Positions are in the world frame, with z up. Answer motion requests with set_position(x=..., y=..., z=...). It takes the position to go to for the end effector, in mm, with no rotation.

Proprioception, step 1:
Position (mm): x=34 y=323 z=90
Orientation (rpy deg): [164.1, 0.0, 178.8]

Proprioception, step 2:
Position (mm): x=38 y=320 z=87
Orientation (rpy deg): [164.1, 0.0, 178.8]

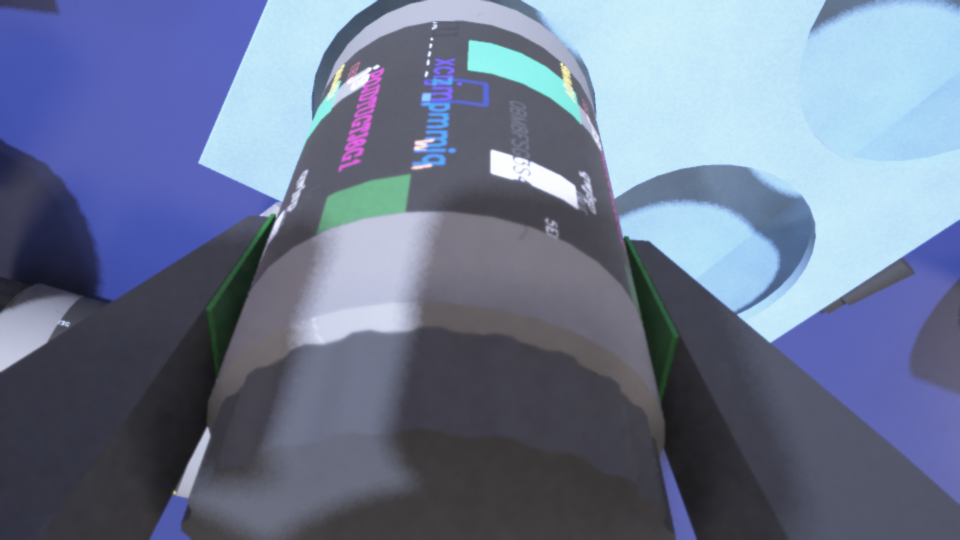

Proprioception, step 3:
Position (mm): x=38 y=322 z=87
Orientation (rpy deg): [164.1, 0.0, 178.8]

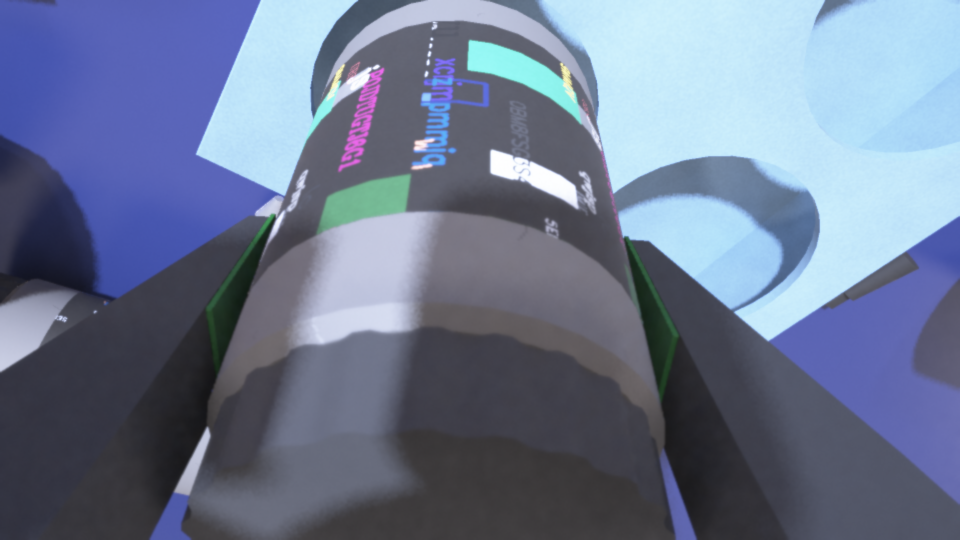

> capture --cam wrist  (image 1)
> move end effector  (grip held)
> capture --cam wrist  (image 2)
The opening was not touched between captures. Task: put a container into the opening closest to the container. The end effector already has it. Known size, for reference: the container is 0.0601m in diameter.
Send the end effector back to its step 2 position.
set_position(x=38, y=320, z=87)
